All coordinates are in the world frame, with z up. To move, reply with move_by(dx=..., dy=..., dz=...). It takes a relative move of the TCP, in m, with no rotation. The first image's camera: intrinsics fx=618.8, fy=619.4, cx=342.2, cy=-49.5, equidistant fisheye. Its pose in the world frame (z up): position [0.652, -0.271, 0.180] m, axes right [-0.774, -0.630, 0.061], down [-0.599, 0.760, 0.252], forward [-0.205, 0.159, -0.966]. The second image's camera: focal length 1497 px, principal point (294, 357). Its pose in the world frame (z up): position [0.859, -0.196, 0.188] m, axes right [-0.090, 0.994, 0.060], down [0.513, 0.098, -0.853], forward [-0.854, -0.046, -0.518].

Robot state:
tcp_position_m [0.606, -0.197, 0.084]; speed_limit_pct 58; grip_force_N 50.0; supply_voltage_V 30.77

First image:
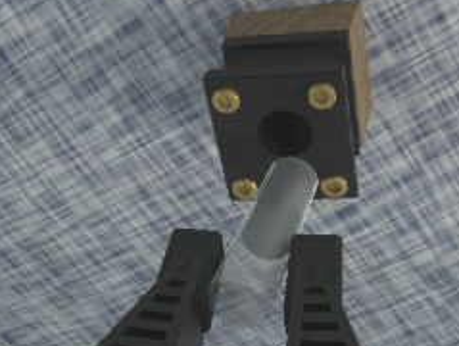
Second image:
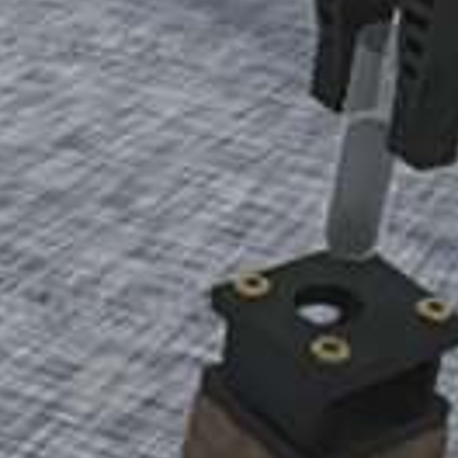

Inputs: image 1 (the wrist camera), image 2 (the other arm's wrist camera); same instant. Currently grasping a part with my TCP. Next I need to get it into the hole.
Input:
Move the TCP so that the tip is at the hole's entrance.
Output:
move_by(dx=0.005, dy=-0.003, dz=-0.011)
